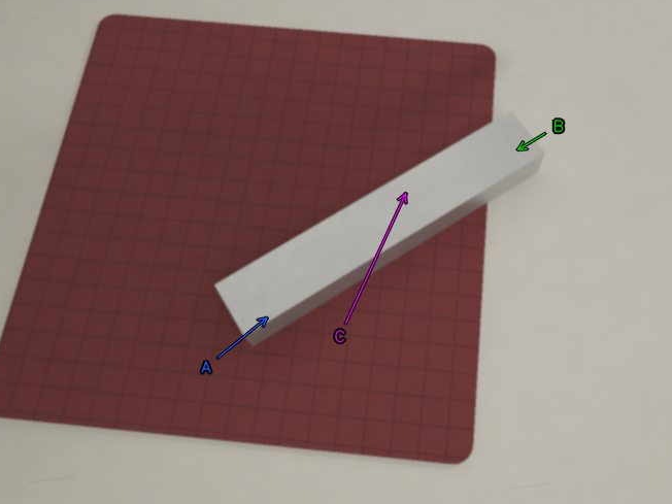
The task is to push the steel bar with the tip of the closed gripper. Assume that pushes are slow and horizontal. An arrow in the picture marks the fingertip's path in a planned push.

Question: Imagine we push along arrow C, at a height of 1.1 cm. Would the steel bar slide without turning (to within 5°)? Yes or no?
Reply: Yes
